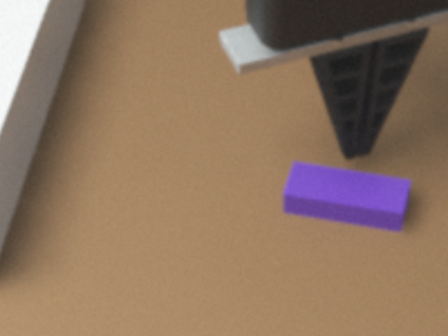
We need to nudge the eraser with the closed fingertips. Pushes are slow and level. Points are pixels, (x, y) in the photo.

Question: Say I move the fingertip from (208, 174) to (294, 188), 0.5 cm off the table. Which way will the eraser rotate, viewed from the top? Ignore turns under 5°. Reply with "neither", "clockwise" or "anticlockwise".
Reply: neither
